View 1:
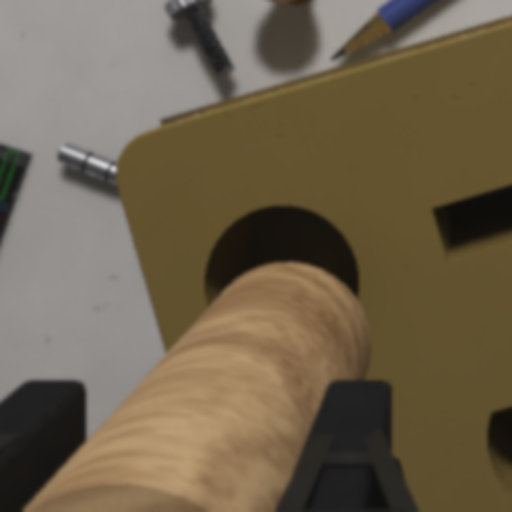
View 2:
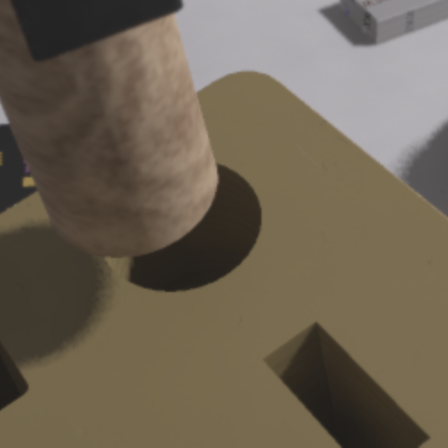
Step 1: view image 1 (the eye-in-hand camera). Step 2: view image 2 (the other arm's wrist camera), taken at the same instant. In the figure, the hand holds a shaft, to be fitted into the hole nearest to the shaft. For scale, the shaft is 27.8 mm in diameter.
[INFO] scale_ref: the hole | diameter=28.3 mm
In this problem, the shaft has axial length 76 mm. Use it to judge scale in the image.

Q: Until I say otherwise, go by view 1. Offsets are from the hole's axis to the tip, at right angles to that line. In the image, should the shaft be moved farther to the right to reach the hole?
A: No
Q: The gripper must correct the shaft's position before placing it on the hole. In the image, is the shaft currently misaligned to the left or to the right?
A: To the right
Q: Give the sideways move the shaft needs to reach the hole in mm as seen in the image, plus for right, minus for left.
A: -4 mm
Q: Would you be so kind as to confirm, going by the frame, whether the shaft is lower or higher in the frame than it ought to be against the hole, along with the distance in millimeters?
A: Lower, 6 mm
